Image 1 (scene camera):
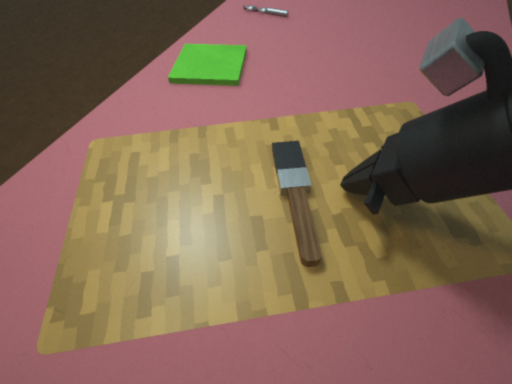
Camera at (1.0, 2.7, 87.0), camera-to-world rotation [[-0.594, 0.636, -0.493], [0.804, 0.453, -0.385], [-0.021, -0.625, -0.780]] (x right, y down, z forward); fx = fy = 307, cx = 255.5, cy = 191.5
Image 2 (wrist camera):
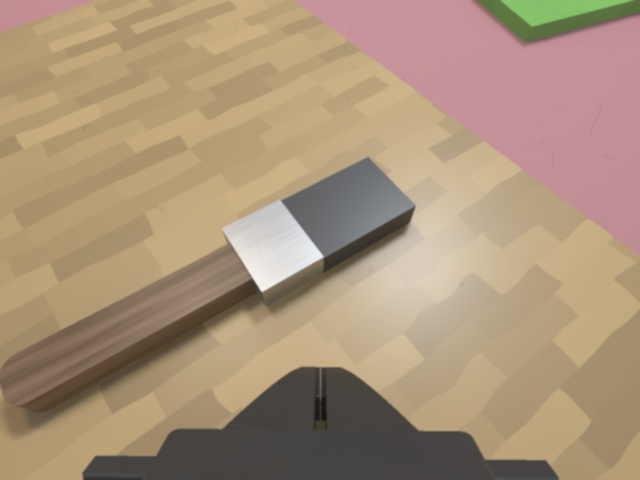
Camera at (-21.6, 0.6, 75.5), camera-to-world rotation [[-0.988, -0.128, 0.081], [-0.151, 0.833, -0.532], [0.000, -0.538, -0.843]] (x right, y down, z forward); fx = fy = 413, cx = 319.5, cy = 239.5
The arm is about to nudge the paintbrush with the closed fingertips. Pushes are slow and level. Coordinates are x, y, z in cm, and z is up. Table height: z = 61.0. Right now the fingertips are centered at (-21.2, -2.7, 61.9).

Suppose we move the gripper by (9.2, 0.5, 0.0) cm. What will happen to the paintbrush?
It slides, and turns clockwise by about 10° (seen from above).

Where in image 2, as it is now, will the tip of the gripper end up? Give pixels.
(48, 351)

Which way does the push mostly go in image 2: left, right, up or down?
left

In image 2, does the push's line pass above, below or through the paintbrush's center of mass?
Below it
